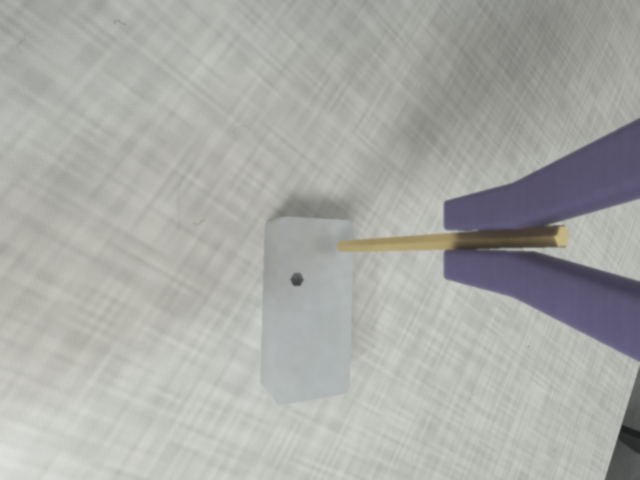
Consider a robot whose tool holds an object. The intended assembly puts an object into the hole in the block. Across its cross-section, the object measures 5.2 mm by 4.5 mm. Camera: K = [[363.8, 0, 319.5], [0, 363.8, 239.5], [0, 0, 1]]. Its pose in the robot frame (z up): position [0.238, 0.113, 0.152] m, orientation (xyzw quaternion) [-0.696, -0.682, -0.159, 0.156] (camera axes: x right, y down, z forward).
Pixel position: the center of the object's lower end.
[341, 246]
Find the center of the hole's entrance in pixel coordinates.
[297, 279]
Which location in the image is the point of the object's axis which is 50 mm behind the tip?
[435, 242]
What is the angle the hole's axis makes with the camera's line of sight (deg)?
23 degrees
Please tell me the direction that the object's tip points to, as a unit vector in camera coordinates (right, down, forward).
[-0.48, 0.04, 0.88]
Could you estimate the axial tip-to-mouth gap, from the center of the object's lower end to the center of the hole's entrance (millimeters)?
5 mm
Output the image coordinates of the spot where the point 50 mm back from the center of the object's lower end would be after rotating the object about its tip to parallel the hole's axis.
[428, 249]
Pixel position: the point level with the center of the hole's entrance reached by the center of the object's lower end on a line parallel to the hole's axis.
[336, 246]
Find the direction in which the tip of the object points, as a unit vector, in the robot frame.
[0.04, -0.06, -1.00]
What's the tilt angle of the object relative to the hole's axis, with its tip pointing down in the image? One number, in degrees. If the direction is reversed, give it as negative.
3
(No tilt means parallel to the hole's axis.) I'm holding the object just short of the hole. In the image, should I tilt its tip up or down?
Up
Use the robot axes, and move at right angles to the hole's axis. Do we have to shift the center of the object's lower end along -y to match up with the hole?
Yes
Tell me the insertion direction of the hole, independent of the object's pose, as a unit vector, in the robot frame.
[0.00, 0.00, -1.00]
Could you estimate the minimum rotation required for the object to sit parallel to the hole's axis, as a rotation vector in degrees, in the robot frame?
[3, 2, 0]
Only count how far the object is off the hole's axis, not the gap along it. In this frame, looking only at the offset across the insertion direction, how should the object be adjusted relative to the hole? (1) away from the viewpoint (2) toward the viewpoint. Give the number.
2
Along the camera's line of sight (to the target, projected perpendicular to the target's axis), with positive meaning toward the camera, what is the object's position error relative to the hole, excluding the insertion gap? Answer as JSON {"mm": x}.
{"mm": -15}
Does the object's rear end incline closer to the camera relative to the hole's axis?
No
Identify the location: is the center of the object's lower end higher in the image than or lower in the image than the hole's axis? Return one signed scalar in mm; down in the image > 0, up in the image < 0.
-15
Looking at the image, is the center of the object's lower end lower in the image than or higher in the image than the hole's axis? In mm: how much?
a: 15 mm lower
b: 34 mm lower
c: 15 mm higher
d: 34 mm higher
c
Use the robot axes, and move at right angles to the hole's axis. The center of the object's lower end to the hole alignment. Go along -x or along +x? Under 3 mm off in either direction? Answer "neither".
+x
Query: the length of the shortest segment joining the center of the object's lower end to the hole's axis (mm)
22 mm
